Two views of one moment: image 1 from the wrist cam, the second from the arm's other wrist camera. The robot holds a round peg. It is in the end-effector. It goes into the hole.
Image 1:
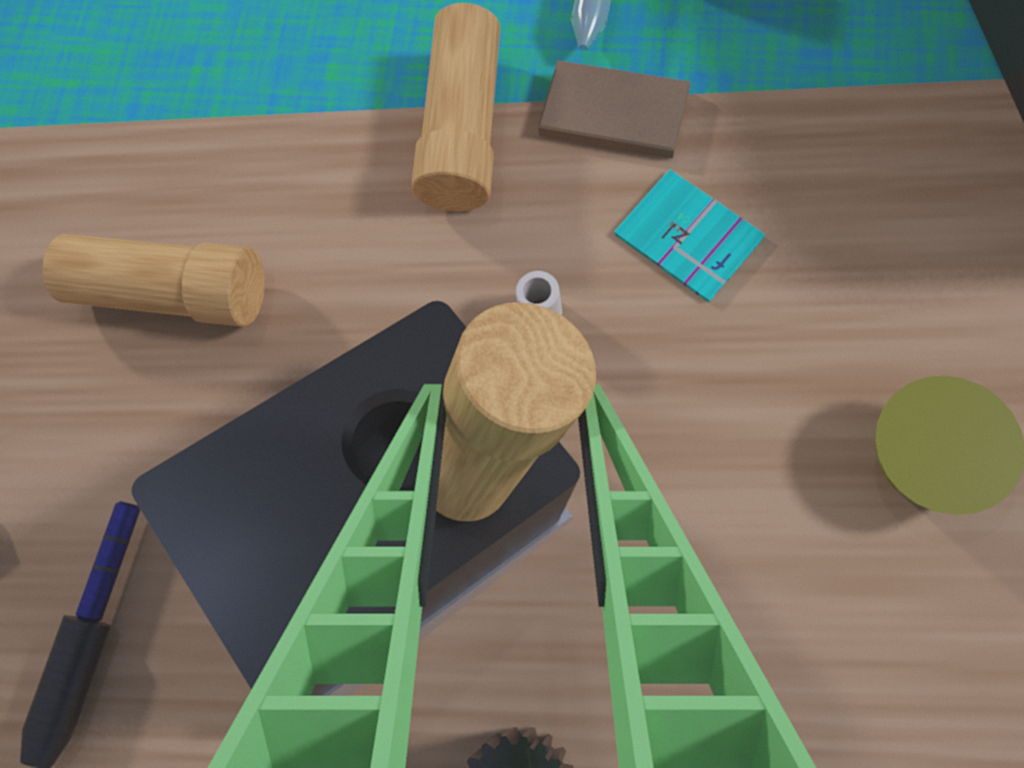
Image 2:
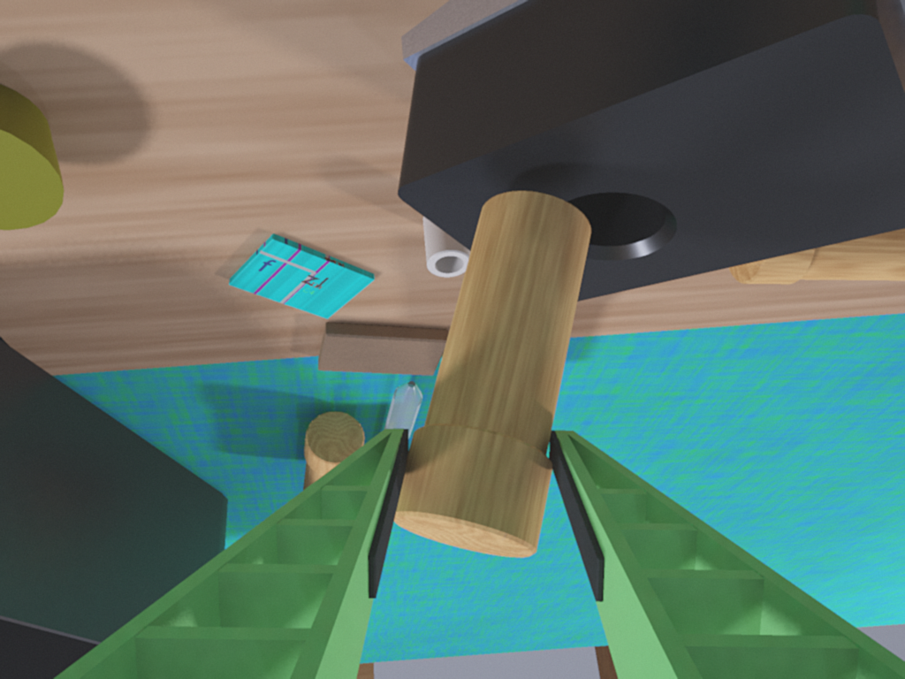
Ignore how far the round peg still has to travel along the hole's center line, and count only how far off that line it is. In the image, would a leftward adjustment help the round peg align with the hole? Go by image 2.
No

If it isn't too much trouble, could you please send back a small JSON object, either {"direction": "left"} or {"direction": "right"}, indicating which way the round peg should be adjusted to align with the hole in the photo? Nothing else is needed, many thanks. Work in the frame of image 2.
{"direction": "right"}

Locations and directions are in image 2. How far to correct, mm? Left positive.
-13.0 mm

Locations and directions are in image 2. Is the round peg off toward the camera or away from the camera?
toward the camera

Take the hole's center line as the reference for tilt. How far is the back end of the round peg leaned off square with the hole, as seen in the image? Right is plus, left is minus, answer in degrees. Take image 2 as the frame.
-8°

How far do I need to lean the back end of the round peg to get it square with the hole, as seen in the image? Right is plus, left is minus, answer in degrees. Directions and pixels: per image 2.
8°
